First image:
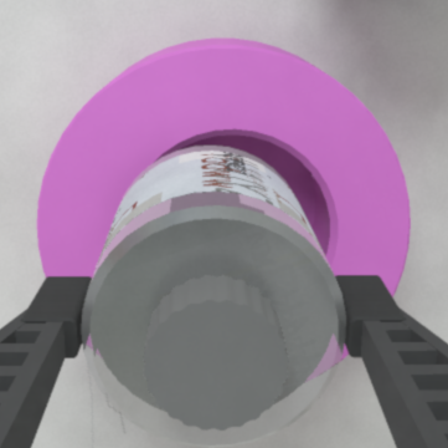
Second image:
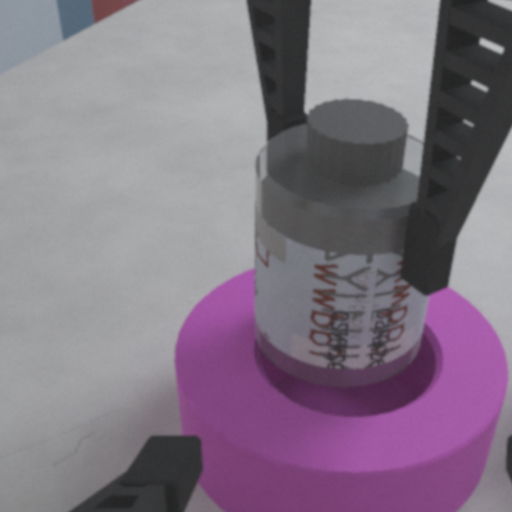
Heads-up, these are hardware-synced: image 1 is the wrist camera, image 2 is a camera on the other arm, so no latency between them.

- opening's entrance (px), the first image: (231, 234)
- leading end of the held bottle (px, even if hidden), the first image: (209, 237)
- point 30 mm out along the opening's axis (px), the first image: (234, 273)
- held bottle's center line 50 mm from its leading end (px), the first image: (213, 310)
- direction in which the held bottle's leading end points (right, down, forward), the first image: [-0.02, -0.28, 0.96]
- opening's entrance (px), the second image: (349, 349)
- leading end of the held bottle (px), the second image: (337, 333)
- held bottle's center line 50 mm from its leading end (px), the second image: (350, 201)
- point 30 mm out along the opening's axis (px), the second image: (356, 274)
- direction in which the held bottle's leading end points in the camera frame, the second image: [-0.08, 0.74, 0.66]
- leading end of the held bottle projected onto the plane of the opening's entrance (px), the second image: (337, 338)
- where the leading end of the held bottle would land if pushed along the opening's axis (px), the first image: (209, 234)
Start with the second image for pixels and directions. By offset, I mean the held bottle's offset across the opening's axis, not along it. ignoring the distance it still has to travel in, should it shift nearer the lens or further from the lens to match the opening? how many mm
nearer the lens, 5 mm
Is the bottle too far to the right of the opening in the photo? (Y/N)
N
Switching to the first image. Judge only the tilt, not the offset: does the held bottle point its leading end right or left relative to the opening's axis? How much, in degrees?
left, 1°
